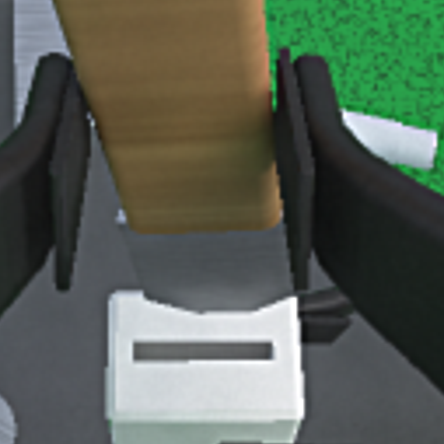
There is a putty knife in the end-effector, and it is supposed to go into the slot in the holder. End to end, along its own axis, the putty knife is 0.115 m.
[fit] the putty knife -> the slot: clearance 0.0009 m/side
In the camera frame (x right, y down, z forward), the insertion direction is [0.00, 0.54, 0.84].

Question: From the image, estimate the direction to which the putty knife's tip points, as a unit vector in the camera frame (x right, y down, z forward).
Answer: [0.11, 0.59, 0.80]
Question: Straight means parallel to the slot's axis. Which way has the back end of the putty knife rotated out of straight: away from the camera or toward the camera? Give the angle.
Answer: Away from the camera, 3°
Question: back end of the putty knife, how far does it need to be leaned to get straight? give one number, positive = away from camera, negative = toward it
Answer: -3°
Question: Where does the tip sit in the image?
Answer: (225, 310)
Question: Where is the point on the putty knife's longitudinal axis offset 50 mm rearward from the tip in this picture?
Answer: (195, 168)
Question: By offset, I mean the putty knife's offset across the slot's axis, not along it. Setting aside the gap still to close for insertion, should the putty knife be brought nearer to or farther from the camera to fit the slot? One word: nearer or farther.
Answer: farther
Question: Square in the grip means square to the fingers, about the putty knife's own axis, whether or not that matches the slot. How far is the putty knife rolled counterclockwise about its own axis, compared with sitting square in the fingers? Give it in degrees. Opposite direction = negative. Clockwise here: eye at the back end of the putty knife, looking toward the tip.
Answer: 0
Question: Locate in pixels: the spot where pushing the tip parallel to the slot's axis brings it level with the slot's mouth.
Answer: (220, 361)
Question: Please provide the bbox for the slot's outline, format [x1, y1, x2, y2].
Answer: [132, 340, 274, 361]
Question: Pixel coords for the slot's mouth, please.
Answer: (203, 350)
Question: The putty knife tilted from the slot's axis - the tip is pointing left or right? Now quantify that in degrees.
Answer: right, 7°
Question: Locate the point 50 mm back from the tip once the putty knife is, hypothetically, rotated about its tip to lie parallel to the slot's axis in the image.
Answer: (238, 185)
